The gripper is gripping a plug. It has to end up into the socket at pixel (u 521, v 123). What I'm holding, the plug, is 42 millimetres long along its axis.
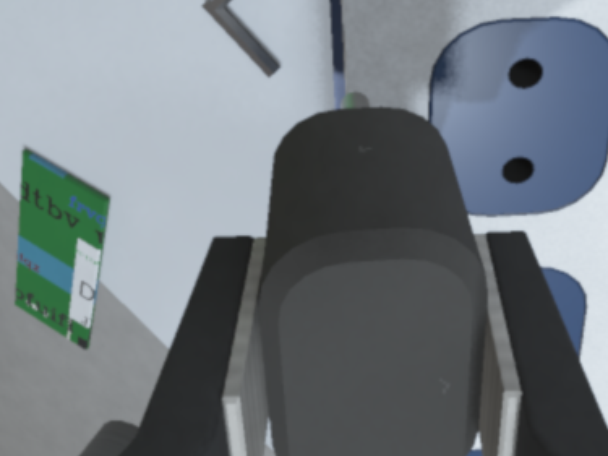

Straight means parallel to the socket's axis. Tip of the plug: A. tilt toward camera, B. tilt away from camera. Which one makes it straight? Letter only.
A

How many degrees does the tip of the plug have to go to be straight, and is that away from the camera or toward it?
1.7°, toward the camera

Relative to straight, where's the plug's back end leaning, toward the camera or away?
It's leaning toward the camera.

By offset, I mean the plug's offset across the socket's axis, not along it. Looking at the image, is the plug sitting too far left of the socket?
Yes

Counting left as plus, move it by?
-27.2 mm

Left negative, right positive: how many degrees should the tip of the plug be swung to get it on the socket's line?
1.6°

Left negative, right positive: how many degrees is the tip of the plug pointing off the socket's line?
-1.6°
